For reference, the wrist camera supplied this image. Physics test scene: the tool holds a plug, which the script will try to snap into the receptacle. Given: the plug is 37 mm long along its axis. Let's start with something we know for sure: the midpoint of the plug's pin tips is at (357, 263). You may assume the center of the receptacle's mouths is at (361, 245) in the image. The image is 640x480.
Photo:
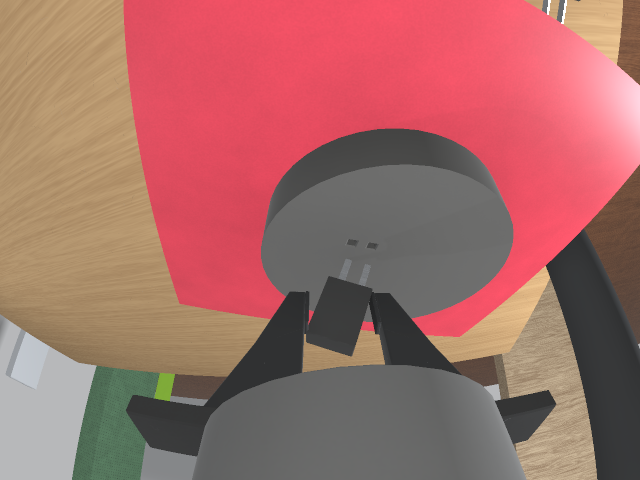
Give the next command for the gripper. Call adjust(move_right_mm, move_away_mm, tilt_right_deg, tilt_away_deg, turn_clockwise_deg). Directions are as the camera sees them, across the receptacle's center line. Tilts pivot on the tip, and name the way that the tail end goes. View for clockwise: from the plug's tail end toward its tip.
adjust(1.9, -9.9, 16, 6, 10)
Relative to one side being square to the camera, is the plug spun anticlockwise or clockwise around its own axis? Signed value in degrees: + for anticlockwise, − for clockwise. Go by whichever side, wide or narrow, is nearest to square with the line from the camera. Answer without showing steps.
5
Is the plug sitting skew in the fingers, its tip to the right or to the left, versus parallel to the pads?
Right
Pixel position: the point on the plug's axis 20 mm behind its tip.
(344, 304)
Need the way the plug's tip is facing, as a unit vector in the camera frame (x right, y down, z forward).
[0.32, -0.69, 0.65]
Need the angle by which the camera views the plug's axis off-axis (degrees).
51
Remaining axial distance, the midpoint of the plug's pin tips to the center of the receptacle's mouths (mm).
2 mm
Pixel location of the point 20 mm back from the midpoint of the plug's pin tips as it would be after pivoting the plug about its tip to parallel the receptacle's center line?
(359, 308)
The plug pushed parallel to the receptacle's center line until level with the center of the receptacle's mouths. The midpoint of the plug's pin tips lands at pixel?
(357, 260)
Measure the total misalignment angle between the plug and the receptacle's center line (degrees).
17
